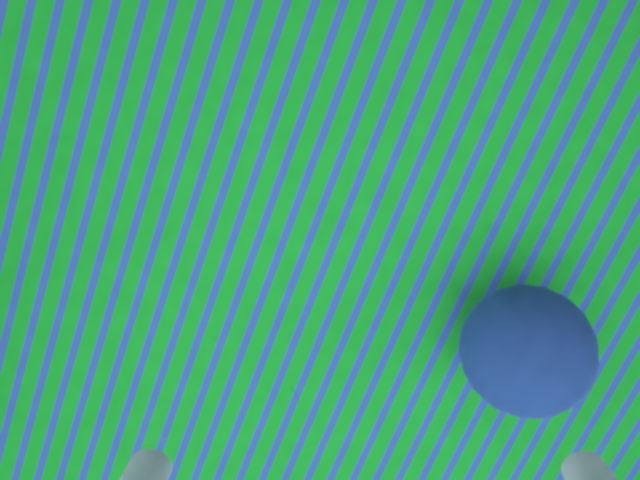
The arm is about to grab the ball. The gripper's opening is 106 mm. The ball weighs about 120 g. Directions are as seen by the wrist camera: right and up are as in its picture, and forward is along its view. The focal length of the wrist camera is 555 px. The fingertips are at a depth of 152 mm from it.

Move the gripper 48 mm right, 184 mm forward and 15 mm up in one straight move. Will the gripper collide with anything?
Yes.
